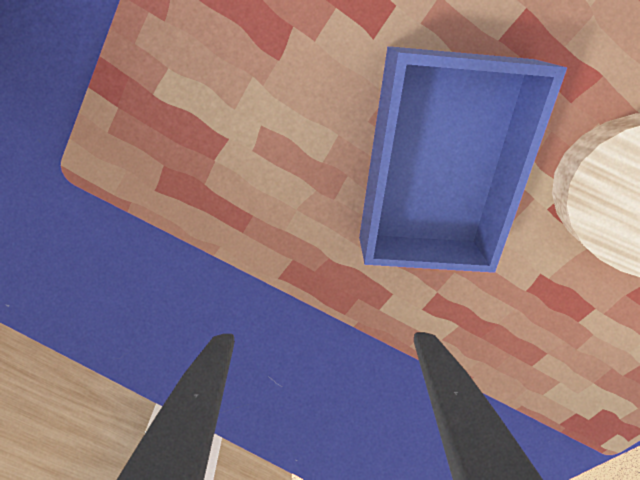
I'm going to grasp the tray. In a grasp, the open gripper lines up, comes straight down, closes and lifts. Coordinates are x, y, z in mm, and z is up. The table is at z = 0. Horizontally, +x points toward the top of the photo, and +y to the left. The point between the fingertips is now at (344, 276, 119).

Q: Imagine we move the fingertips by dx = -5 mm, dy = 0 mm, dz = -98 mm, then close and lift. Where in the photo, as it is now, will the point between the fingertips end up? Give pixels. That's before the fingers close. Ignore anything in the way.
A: (319, 207)

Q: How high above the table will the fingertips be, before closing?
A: 20 mm

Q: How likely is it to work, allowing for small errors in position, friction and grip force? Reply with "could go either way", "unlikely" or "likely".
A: unlikely

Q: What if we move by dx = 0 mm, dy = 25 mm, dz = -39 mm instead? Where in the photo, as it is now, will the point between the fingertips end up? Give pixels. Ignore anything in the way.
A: (253, 263)

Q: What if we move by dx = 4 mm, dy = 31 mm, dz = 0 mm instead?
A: (215, 327)

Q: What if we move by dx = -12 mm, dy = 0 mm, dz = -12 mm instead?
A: (323, 339)

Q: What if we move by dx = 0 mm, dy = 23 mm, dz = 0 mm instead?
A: (243, 338)
